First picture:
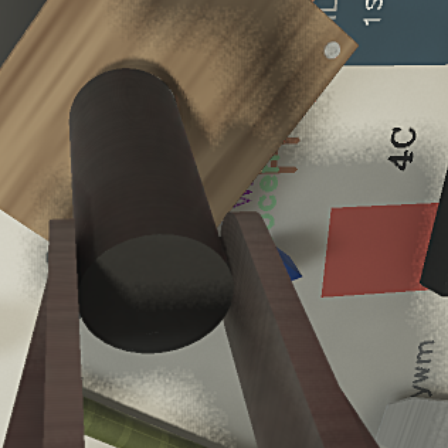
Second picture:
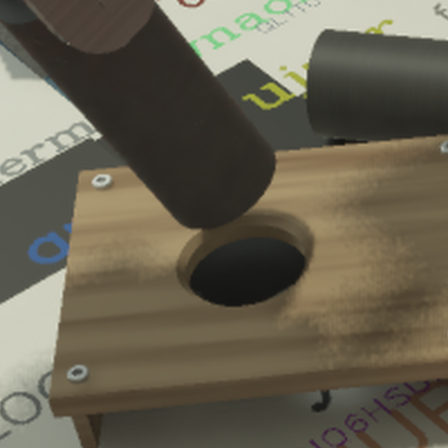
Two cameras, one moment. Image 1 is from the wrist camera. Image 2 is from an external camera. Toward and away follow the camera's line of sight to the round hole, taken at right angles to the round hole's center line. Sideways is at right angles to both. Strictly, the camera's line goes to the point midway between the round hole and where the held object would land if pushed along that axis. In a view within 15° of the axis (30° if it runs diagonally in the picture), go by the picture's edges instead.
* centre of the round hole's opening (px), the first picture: (136, 123)
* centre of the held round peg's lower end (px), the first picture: (123, 120)
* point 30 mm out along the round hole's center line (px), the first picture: (173, 144)
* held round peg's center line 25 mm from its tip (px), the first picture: (134, 179)
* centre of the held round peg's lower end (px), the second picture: (223, 182)
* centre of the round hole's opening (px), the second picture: (244, 259)
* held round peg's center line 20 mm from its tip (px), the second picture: (168, 116)
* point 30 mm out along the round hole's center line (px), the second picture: (214, 143)
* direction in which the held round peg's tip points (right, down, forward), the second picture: [0.37, 0.54, 0.76]
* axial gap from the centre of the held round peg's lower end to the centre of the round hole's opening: 14.6 mm
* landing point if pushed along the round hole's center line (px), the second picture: (237, 236)
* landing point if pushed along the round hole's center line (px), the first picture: (109, 111)

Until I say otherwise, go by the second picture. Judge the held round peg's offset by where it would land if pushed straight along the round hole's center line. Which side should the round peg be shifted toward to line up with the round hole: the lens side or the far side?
the lens side

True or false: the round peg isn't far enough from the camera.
False

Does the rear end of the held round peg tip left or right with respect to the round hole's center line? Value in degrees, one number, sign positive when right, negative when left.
-20.4

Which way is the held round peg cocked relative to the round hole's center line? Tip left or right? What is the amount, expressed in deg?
20.4 degrees right

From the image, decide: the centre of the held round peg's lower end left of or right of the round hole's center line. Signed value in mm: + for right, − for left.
-0.2

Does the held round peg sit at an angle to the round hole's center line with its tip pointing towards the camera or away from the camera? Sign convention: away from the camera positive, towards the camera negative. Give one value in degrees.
1.1

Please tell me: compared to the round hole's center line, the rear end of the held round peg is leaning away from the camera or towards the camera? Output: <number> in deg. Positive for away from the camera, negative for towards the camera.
-1.1
